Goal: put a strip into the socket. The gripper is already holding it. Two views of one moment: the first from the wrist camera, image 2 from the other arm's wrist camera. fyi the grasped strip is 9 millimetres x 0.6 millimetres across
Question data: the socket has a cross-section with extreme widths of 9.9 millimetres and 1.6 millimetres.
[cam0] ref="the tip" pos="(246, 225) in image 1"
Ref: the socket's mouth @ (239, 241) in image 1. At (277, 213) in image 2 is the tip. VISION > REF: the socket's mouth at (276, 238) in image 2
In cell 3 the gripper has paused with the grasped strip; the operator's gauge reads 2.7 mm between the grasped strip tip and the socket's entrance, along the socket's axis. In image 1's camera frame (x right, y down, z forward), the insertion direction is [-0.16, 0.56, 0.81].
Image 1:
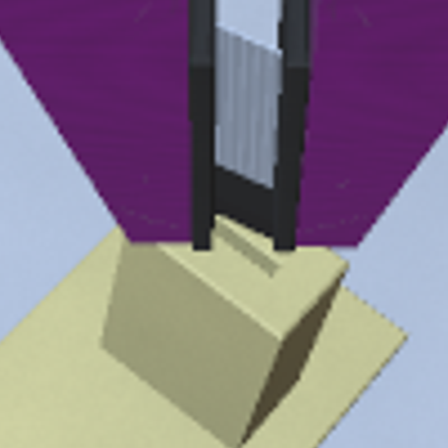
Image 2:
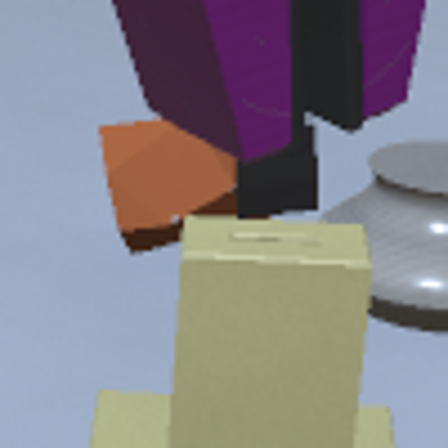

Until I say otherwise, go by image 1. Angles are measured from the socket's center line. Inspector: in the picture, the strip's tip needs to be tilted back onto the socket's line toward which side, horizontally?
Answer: Left
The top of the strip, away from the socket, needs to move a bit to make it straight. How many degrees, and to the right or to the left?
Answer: 7.7° to the right
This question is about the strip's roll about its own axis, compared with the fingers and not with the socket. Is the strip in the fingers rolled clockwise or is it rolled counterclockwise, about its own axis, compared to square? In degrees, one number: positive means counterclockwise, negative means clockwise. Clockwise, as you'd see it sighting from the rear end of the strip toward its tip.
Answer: -27.1
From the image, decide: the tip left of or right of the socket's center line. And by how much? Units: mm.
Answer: 0 mm
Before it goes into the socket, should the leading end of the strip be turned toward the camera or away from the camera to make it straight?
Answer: toward
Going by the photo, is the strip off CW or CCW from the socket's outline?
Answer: It's off 9.5° CCW.
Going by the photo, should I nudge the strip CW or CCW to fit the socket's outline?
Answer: Nudge it 9.5° CW.
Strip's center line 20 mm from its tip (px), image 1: (250, 121)
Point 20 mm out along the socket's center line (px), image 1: (274, 135)
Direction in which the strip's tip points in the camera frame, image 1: [-0.01, 0.53, 0.85]
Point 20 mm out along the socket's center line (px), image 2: (287, 60)
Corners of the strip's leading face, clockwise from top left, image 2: (236, 216), (316, 207), (318, 209), (237, 219)
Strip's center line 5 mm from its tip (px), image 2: (276, 171)
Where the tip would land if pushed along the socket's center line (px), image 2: (275, 236)
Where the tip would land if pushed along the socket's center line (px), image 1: (241, 238)
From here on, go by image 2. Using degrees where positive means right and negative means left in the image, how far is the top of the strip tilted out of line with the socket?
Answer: -5.2°
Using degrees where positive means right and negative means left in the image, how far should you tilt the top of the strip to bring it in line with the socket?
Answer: 5.2°
